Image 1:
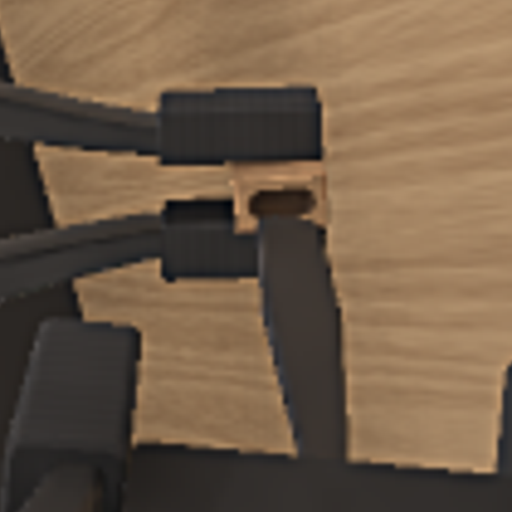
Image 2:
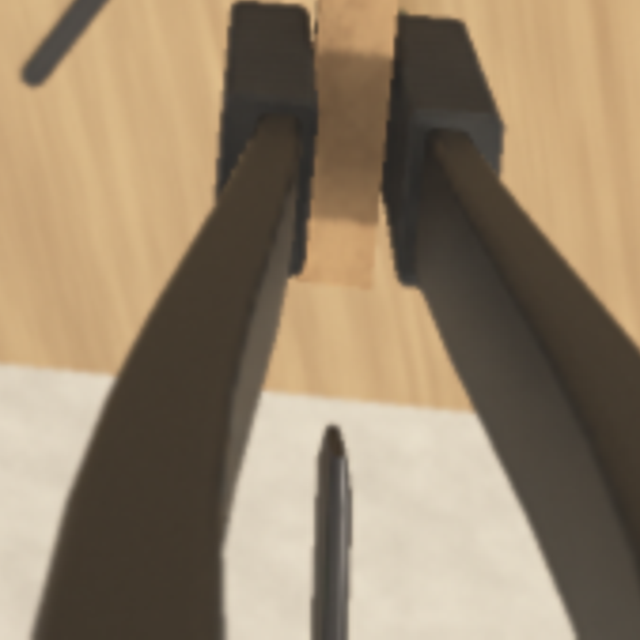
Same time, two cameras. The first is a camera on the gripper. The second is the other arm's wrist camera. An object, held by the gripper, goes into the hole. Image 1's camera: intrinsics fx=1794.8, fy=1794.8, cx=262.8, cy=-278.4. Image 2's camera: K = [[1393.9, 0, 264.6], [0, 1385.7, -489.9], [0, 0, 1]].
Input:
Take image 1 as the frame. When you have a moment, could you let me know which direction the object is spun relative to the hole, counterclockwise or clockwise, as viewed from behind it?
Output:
Clockwise
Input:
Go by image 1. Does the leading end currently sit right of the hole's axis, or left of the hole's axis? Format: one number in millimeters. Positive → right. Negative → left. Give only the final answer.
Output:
0.2
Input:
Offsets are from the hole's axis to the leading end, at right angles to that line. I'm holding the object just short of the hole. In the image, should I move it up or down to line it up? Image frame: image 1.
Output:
down
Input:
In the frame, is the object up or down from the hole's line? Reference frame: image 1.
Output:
It's up from the line in the frame.
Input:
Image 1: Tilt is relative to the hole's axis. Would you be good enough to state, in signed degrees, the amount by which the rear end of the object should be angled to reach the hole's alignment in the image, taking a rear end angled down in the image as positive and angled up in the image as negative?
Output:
+3.0°
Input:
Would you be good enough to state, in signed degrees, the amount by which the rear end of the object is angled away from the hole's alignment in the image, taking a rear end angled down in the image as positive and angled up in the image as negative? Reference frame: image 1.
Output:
-3.0°
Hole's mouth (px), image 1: (281, 203)
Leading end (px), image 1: (287, 223)
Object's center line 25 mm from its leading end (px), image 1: (294, 265)
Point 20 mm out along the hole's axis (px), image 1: (286, 240)
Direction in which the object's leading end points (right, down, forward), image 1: [-0.02, 0.08, 1.00]
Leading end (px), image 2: (335, 440)
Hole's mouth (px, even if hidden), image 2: (332, 251)
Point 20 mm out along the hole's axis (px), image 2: (315, 446)
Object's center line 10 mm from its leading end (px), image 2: (332, 538)
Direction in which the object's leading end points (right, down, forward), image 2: [0.04, -1.00, 0.00]
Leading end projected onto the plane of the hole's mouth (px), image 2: (352, 252)
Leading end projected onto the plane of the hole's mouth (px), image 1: (282, 188)
